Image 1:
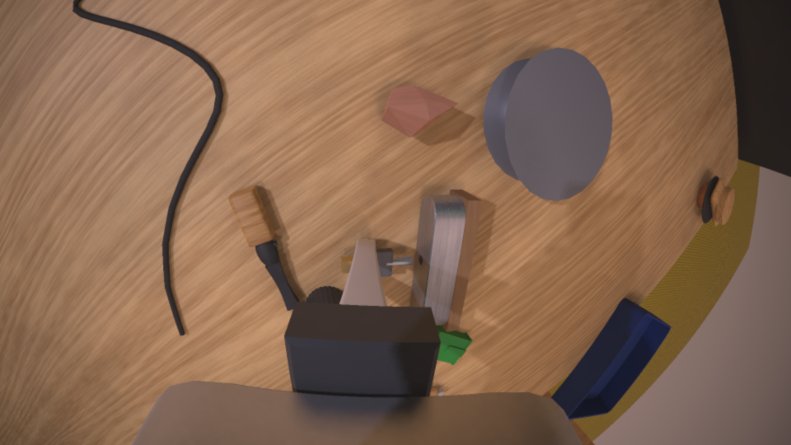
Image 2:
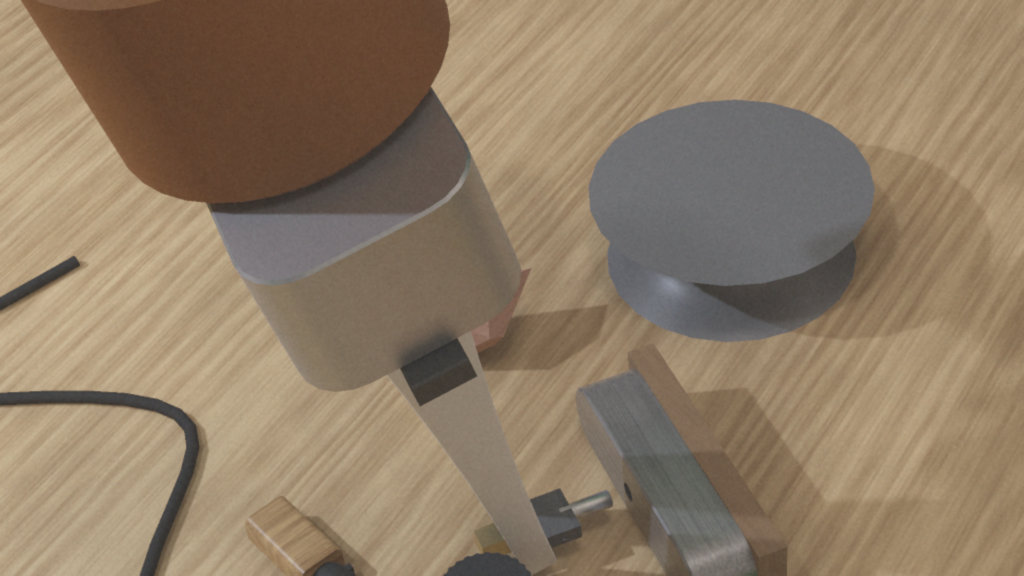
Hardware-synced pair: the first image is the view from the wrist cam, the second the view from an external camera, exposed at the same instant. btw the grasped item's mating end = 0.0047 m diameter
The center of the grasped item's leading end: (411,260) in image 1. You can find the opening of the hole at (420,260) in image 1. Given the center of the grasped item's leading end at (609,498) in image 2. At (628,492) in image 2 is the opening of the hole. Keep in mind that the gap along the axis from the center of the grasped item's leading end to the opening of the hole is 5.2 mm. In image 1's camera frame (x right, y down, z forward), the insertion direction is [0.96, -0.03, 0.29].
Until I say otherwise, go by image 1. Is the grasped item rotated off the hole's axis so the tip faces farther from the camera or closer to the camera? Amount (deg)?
0 degrees
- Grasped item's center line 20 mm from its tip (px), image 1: (373,263)
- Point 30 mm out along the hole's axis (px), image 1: (363,263)
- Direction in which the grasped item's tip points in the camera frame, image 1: [0.96, -0.03, 0.29]
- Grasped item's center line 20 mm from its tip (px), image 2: (537,524)
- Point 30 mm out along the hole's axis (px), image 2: (519,531)
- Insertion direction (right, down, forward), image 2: [0.93, -0.31, 0.21]
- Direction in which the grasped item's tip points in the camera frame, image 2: [0.93, -0.31, 0.21]
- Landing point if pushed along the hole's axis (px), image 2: (628,491)
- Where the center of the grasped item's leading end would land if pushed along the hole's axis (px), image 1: (420,260)
